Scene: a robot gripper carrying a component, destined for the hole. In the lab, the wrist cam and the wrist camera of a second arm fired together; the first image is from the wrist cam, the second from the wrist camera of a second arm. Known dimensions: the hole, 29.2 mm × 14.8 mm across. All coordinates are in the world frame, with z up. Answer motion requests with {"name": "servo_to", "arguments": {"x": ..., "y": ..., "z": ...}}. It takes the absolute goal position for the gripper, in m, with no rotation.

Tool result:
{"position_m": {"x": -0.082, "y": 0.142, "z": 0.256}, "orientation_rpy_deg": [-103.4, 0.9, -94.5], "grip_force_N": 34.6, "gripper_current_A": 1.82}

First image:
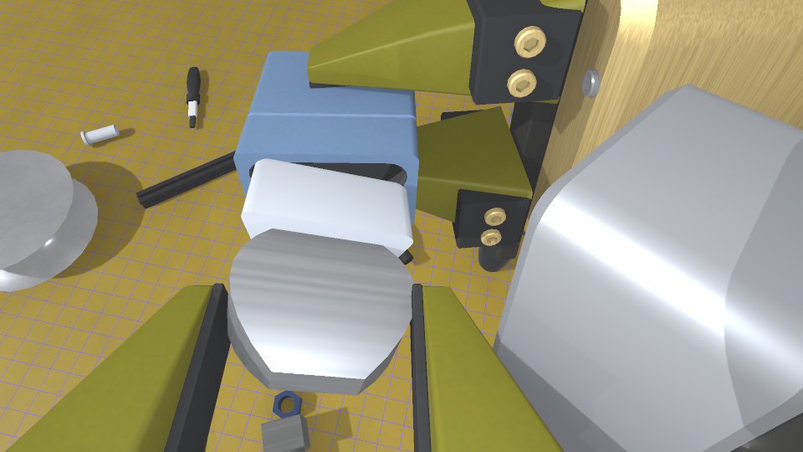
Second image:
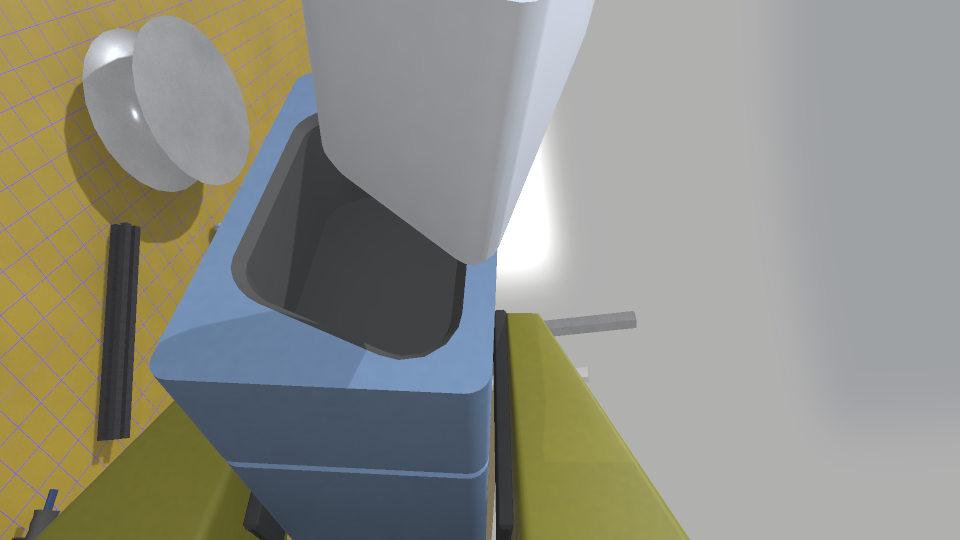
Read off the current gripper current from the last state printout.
1.82 A
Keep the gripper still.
{"name": "servo_to", "arguments": {"x": -0.082, "y": 0.142, "z": 0.256}}
